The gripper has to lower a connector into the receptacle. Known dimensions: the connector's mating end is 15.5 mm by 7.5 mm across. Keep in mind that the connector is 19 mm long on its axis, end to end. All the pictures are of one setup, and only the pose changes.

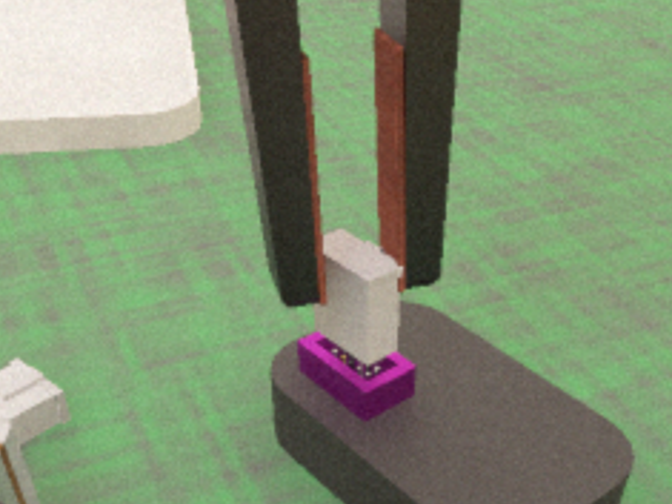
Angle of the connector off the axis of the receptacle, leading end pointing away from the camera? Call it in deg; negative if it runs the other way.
0
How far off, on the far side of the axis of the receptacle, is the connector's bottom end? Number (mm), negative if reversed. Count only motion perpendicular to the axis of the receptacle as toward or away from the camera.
-3.5
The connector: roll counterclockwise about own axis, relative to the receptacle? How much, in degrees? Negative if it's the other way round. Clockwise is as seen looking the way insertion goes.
1
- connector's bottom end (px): (355, 340)
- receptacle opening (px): (356, 353)

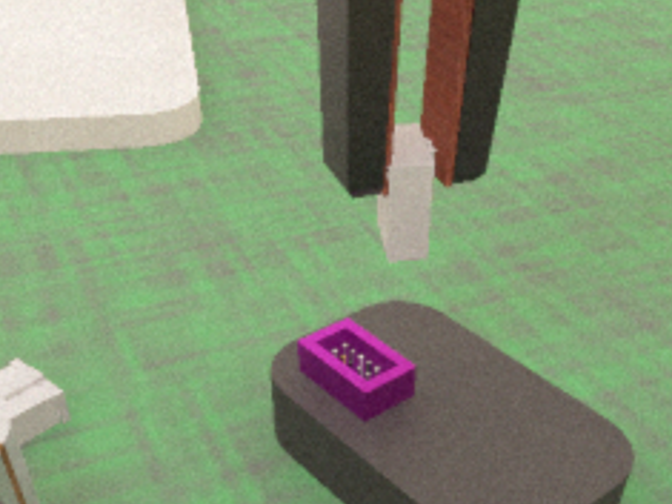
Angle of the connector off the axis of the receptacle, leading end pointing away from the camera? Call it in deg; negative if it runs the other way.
0
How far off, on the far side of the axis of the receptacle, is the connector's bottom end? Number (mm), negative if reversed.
10.1
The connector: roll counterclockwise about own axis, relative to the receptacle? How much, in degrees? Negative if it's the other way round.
-34
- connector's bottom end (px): (401, 240)
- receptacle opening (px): (356, 353)

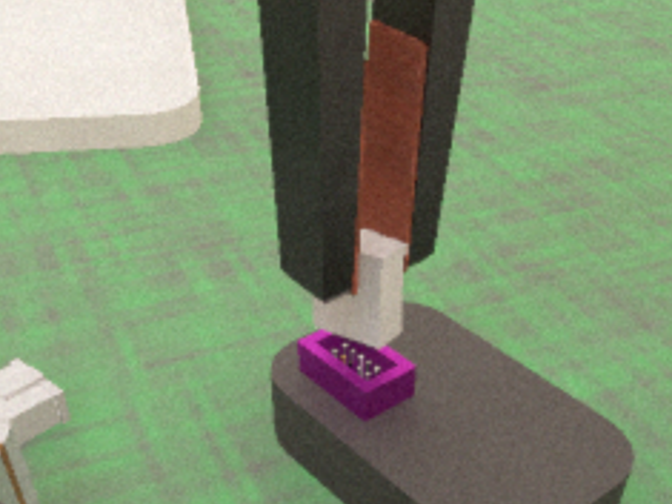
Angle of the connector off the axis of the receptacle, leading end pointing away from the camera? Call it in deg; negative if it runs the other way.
-6
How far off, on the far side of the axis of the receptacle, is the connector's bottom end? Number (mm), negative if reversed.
0.0
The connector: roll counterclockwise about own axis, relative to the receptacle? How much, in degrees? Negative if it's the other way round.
15
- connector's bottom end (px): (357, 330)
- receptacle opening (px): (356, 353)

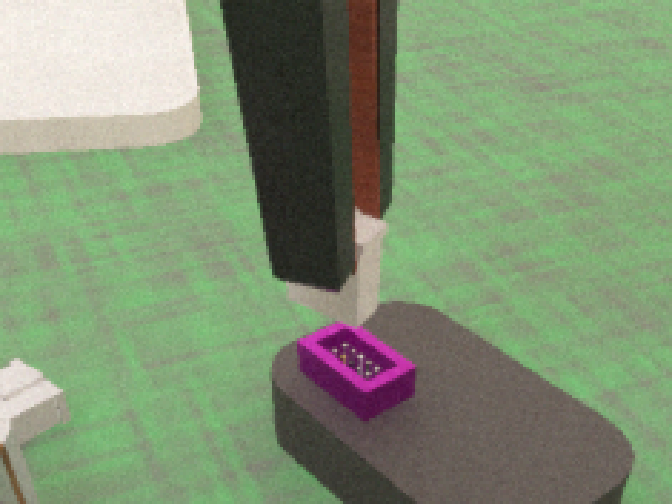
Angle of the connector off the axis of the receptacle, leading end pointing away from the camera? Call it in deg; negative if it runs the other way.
5
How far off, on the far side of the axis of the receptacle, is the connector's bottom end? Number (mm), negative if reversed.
-0.7
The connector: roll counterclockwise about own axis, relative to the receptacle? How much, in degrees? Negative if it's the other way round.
18
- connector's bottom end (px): (332, 304)
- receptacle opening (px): (356, 353)

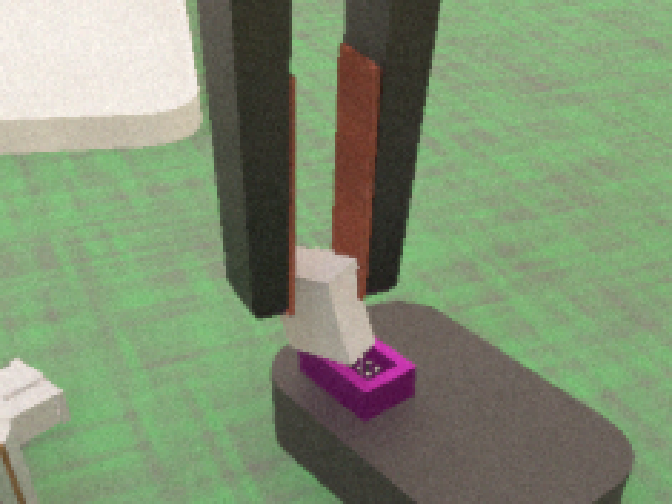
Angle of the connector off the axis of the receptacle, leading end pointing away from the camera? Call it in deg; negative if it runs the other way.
-1
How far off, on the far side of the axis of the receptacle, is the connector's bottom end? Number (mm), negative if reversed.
-2.7
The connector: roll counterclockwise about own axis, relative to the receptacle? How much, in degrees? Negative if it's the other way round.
12
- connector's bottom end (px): (332, 346)
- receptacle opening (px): (356, 353)

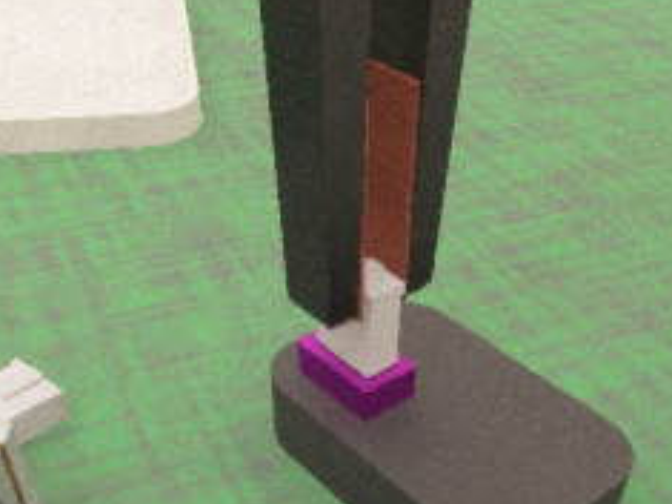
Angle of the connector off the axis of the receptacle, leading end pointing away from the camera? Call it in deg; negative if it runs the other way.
0
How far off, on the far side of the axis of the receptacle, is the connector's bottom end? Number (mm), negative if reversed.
0.0
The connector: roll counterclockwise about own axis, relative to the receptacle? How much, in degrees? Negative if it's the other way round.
0
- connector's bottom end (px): (356, 352)
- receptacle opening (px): (356, 353)

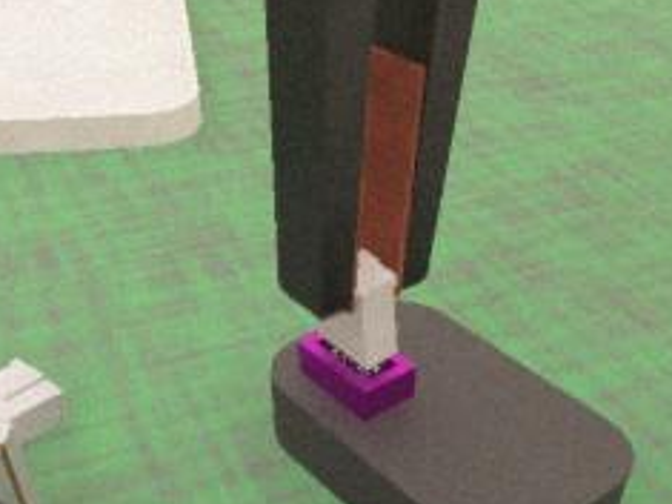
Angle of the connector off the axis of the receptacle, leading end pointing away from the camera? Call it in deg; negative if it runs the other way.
6
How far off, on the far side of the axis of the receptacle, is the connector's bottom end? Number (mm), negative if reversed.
0.0
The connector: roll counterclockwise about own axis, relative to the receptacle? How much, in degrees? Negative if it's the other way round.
0
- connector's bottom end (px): (356, 342)
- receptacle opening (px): (356, 353)

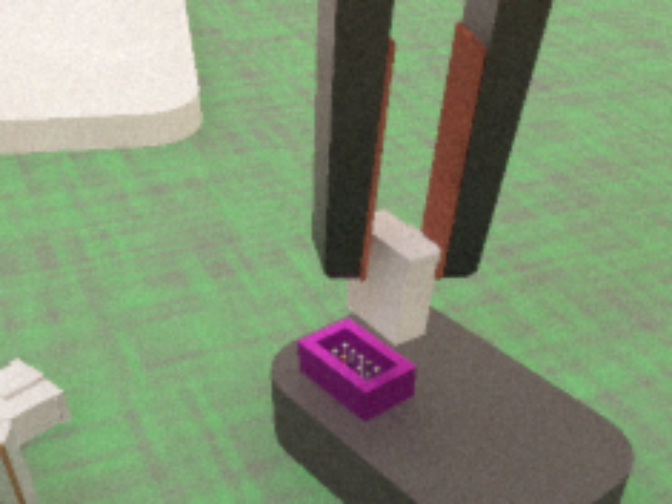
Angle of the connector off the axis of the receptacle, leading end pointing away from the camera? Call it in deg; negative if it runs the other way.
-2
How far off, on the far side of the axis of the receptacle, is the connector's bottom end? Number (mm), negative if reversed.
2.6
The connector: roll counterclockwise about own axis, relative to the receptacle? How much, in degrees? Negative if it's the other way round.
-3
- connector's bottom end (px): (384, 320)
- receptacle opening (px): (356, 353)
